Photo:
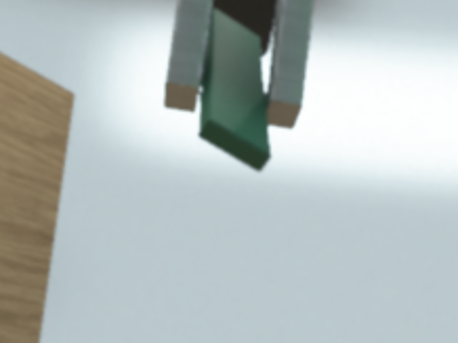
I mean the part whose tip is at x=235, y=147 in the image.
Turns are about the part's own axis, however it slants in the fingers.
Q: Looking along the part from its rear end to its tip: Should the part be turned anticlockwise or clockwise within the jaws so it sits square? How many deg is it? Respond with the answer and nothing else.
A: 23.9 degrees clockwise
